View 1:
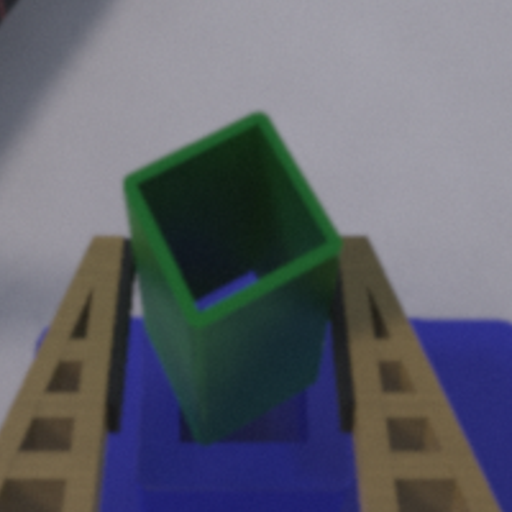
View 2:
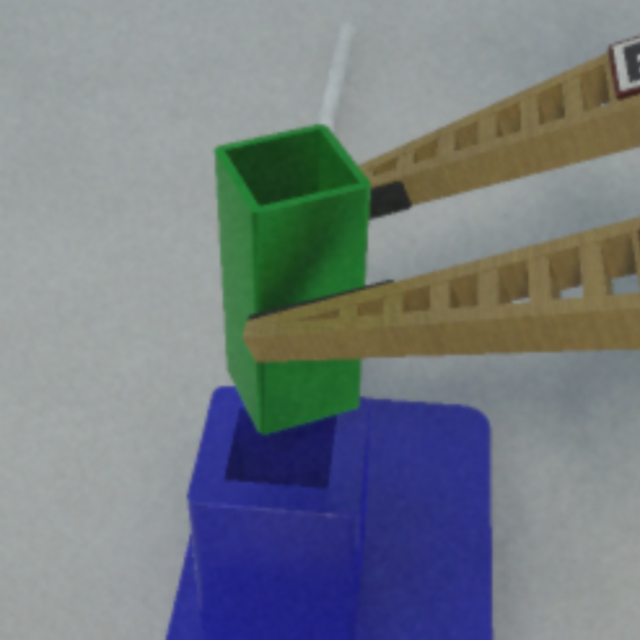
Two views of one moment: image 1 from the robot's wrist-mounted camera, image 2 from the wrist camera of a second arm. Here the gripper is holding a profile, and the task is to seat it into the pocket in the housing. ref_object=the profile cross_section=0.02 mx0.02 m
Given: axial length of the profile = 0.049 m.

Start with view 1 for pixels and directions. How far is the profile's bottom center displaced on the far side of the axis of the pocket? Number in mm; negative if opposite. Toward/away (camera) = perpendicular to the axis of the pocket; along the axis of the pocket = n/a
-2.8
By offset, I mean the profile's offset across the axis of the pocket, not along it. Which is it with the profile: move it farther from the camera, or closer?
Move it farther from the camera, 2.8 mm.
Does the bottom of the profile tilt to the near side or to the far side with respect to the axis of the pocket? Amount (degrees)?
1° to the far side
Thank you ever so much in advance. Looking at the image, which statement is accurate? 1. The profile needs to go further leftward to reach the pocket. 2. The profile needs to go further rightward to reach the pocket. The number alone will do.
2
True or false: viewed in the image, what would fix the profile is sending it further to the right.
True
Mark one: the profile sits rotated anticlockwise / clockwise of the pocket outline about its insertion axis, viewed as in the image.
anticlockwise
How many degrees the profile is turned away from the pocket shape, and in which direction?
28° counterclockwise
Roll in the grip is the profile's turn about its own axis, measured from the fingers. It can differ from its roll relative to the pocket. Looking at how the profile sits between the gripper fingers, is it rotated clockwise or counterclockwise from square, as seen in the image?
Counterclockwise
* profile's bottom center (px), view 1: (230, 349)
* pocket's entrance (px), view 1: (243, 373)
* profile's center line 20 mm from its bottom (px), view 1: (230, 300)
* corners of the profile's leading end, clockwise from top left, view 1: (141, 319), (256, 257), (322, 378), (201, 450)
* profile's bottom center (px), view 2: (292, 385)
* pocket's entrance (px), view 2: (282, 446)
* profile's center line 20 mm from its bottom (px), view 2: (291, 304)
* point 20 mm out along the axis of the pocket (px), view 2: (280, 373)
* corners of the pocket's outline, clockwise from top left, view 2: (239, 407), (337, 414), (328, 488), (223, 480)
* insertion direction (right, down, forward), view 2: [0.03, 0.76, 0.65]
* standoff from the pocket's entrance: 19.5 mm
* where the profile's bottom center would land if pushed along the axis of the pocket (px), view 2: (293, 456)
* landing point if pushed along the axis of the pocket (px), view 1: (227, 390)
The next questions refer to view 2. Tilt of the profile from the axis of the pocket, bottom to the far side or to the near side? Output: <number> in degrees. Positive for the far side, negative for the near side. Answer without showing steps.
1
